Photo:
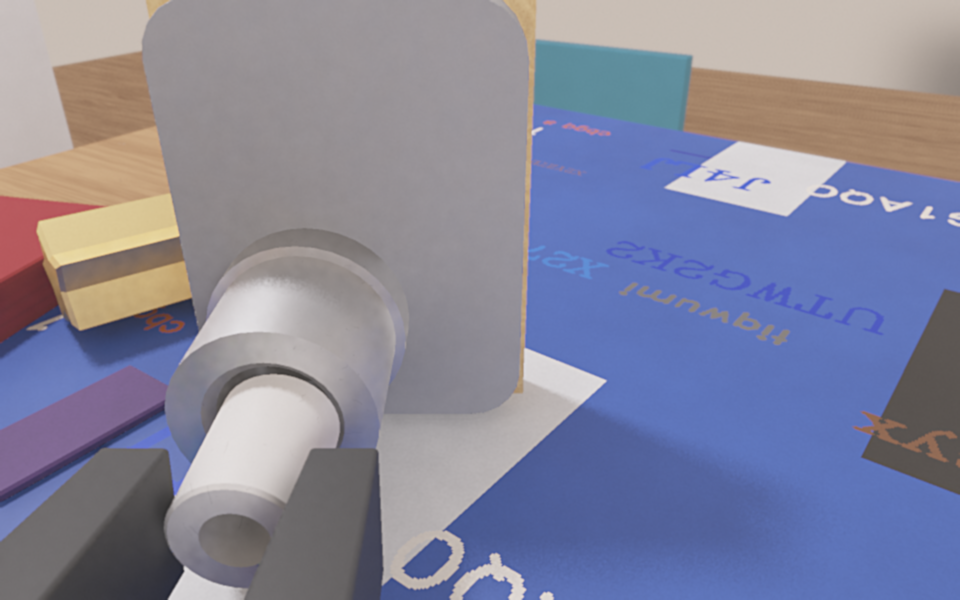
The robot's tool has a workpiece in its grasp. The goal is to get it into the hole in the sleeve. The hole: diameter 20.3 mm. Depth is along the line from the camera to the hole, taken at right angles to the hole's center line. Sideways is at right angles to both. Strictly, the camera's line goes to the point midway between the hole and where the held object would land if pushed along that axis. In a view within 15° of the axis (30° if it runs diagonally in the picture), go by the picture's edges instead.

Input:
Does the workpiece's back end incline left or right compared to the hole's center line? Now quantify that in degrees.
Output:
1 degree left

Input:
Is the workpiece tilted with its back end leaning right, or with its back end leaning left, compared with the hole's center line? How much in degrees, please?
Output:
1 degree left

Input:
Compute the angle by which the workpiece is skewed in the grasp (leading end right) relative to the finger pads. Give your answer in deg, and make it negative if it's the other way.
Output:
0

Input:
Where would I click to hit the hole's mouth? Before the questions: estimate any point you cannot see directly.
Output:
(273, 422)

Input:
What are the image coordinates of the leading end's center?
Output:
(281, 423)

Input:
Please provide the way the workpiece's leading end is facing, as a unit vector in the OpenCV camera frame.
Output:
[0.00, -0.47, 0.88]

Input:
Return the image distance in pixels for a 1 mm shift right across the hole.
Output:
6.0

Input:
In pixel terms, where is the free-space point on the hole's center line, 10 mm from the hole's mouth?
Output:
(257, 461)

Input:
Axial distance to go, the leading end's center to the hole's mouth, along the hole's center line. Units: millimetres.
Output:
0.3 mm

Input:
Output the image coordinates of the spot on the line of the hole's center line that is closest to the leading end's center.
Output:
(272, 423)

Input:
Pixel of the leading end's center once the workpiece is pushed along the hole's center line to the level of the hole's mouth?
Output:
(281, 422)

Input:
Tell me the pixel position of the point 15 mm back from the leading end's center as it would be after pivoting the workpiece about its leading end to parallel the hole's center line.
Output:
(258, 484)

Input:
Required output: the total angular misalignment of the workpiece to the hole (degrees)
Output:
1
